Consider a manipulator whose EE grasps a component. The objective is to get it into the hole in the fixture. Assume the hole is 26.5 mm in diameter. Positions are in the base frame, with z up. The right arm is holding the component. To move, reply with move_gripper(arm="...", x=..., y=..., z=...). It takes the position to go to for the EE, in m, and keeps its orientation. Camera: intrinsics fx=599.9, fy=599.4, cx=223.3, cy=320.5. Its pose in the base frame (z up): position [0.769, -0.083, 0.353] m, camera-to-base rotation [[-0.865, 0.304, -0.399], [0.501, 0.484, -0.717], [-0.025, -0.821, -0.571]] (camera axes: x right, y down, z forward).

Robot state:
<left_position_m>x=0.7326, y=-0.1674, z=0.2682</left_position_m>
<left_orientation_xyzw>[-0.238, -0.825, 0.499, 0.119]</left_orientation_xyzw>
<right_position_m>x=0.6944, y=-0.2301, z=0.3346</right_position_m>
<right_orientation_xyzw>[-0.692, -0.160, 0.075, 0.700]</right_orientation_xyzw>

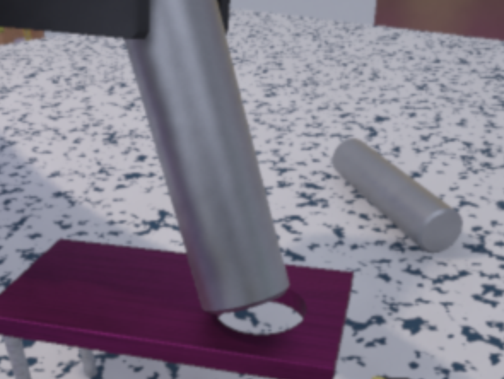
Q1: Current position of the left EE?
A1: x=0.7326, y=-0.1674, z=0.2682

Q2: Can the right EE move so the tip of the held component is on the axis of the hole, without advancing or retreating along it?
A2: move_gripper(arm="right", x=0.6888, y=-0.2315, z=0.3346)
